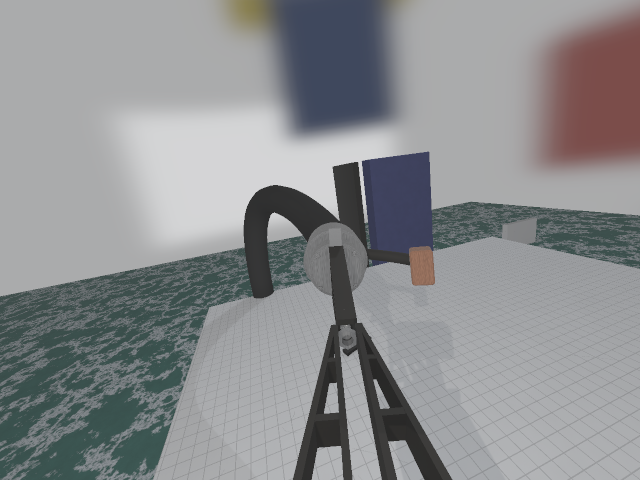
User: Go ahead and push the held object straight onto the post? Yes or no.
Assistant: Yes. It's lined up and straight, so slide it straight on.
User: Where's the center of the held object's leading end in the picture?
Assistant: (346, 335)
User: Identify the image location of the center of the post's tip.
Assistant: (346, 335)
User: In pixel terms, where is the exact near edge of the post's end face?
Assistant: (346, 330)
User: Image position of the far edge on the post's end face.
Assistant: (347, 339)
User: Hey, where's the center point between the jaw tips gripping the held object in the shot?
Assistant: (346, 332)
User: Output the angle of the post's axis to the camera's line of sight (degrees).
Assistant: 31°
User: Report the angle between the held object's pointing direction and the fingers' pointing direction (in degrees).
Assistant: 6°
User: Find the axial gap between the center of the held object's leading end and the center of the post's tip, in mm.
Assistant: 0.4 mm
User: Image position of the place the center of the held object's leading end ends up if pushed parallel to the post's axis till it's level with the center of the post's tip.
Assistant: (346, 335)
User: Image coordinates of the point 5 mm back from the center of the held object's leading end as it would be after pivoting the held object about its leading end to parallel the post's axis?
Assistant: (347, 340)
